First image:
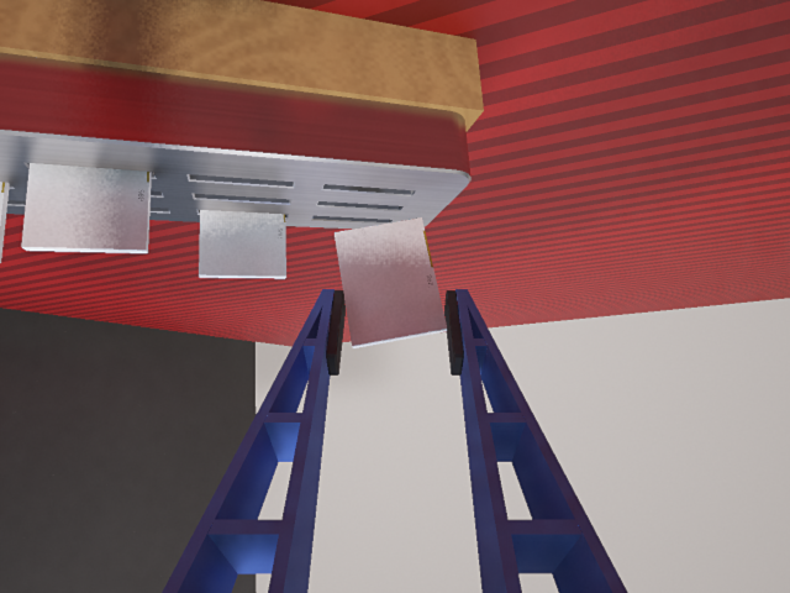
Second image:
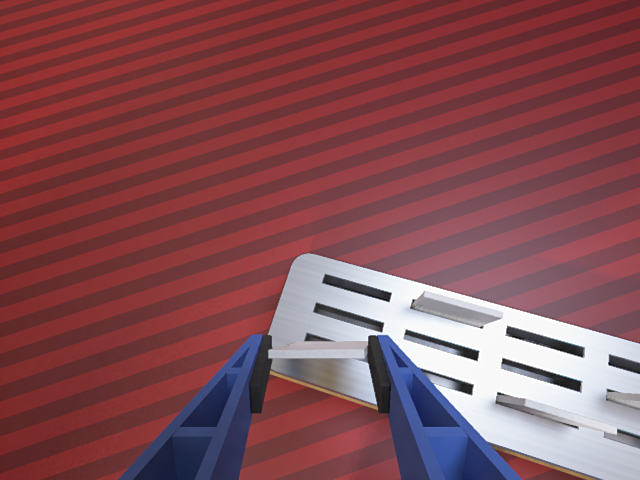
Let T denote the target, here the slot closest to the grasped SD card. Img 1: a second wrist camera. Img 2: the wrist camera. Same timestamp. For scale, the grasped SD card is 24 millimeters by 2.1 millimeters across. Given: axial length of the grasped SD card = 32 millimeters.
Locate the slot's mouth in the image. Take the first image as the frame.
(369, 190)
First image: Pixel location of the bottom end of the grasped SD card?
(378, 226)
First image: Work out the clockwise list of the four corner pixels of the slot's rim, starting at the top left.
(324, 184), (414, 191), (411, 195), (323, 189)
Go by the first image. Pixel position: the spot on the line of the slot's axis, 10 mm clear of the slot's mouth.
(371, 225)
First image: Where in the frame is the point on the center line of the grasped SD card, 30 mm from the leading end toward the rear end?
(398, 331)
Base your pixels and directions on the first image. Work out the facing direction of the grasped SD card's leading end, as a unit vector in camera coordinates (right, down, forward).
[-0.18, -0.93, 0.33]
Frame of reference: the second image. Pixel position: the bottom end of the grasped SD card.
(333, 344)
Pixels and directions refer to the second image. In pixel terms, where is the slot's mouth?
(339, 348)
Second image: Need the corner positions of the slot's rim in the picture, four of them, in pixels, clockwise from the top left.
(307, 333), (376, 354), (373, 364), (304, 342)
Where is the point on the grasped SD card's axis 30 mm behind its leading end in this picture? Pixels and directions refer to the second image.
(316, 353)
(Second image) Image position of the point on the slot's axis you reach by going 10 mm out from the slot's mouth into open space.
(339, 346)
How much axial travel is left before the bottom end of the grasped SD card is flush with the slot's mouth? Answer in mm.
10.3 mm
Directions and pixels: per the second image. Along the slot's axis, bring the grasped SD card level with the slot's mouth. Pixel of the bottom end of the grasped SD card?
(334, 346)
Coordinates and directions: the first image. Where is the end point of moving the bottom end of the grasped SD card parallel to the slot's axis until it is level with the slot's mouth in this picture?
(376, 191)
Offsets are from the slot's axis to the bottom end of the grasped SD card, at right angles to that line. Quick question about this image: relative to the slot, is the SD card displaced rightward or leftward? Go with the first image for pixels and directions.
It's displaced rightward.
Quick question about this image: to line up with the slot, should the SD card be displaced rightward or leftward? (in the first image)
It should be displaced leftward.
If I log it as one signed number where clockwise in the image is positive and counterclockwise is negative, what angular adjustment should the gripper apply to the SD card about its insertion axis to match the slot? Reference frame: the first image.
17.2°
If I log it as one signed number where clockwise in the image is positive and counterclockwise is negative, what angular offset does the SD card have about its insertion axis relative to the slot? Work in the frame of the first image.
-17.2°
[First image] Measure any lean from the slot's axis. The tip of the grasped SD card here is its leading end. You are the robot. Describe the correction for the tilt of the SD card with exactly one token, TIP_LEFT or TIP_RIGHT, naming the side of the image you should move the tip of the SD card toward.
TIP_RIGHT
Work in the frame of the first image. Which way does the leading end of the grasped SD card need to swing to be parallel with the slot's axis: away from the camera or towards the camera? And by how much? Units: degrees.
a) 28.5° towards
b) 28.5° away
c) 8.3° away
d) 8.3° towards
d
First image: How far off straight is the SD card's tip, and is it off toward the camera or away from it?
8.3°, away from the camera
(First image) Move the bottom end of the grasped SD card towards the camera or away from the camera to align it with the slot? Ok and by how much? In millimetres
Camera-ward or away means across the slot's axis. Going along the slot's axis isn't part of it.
towards, 0.5 mm
